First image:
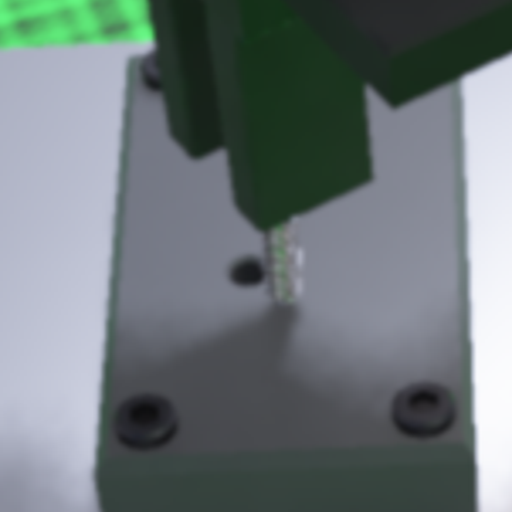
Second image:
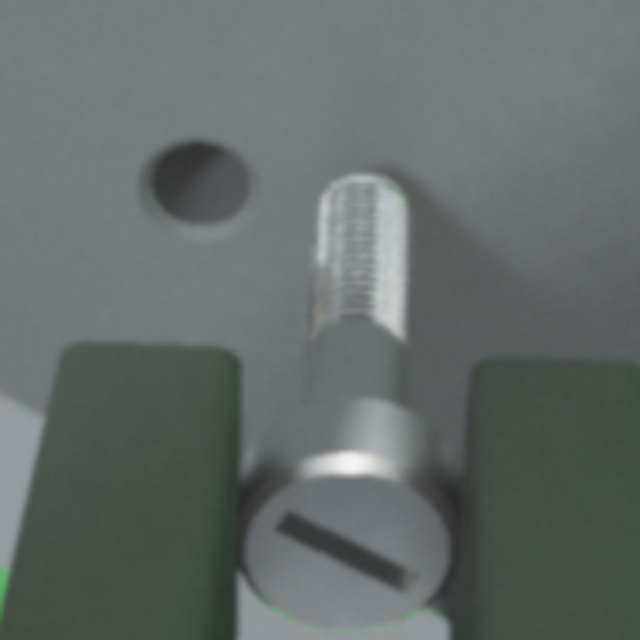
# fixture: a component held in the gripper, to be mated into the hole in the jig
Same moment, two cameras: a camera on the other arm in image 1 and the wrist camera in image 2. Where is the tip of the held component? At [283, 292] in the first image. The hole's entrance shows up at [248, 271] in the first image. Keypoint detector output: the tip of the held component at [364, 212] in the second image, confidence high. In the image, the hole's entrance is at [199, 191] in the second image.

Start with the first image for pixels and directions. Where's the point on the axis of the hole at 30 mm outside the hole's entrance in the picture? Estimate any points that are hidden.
[221, 47]

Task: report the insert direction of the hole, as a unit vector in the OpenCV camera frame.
[0.06, 0.60, 0.80]

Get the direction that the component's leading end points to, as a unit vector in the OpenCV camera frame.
[0.03, 0.62, 0.78]

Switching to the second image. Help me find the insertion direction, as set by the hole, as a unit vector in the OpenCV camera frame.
[-0.06, -0.51, 0.86]

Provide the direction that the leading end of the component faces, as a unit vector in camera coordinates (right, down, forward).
[-0.06, -0.47, 0.88]

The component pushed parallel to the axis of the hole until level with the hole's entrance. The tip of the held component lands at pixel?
[365, 188]

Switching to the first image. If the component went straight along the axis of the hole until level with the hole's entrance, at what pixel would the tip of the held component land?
[284, 305]

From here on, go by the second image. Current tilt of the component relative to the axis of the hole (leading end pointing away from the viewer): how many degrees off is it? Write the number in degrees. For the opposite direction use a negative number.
2

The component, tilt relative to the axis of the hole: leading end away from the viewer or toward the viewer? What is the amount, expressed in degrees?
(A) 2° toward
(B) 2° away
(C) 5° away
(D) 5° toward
B

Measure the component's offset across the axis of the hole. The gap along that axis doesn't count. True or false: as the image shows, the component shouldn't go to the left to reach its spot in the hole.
False
